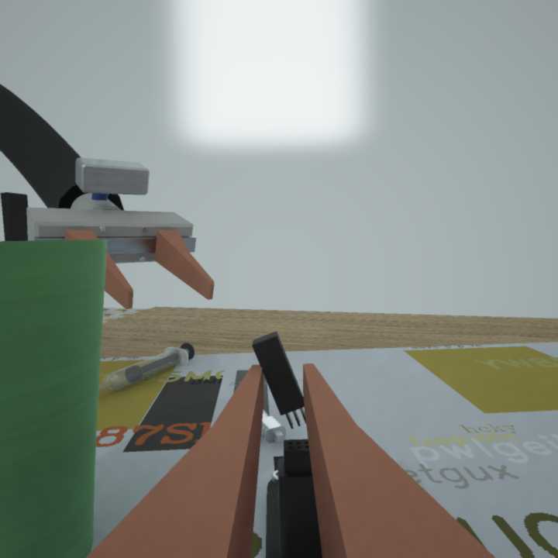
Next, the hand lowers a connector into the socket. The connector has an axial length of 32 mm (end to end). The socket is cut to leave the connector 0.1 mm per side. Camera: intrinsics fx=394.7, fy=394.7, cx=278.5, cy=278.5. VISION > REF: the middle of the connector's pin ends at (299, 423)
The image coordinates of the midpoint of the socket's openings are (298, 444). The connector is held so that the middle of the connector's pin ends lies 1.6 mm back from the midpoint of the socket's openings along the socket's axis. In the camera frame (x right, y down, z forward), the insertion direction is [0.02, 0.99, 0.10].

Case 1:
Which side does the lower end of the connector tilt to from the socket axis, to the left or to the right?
right
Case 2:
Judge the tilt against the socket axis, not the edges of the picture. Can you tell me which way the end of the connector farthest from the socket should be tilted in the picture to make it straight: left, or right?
Right
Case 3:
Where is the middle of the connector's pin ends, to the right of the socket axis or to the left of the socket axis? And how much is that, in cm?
right, 0.03 cm
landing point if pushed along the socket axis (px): (299, 428)
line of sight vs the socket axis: 61.2°
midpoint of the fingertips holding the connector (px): (283, 382)
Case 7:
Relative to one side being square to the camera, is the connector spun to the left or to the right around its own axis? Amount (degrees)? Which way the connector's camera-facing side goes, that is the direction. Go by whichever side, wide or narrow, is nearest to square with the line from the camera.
left, 7.7°
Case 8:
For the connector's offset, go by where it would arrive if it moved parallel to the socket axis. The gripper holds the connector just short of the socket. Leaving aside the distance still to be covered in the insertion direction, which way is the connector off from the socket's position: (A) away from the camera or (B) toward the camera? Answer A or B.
A
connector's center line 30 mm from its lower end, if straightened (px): (298, 336)
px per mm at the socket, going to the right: 3.2
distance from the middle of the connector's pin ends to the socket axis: 1.08 cm
